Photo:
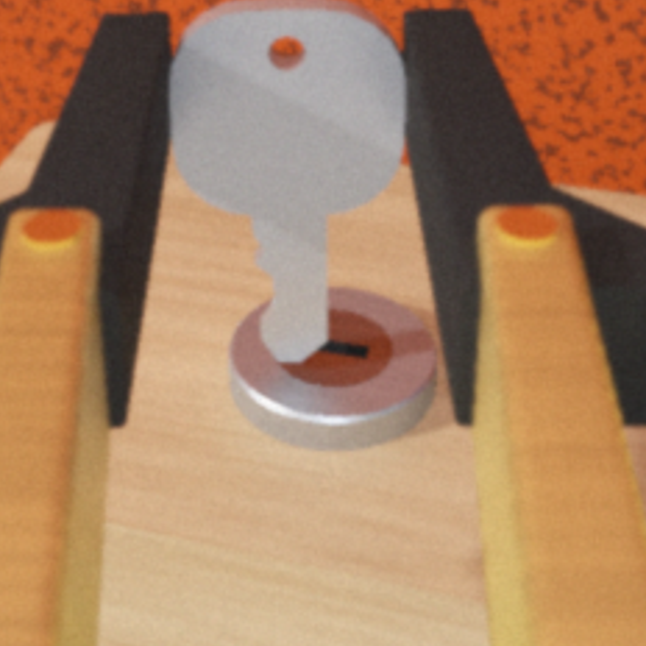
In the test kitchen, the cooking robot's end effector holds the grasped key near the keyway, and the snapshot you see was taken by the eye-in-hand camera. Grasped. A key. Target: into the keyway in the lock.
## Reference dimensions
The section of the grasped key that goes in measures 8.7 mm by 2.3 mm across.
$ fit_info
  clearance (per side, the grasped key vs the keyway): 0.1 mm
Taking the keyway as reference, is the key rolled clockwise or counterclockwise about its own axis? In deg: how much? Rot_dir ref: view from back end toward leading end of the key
15 deg counterclockwise

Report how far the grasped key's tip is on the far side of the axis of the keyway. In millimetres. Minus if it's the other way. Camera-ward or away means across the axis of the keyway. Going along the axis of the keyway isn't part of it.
-4.1
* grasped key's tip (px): [289, 355]
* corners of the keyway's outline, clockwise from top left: [299, 335], [370, 346], [366, 359], [294, 347]
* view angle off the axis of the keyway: 51 deg
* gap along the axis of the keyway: 2.0 mm
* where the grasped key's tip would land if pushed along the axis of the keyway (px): [289, 368]
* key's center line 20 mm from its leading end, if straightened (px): [288, 213]
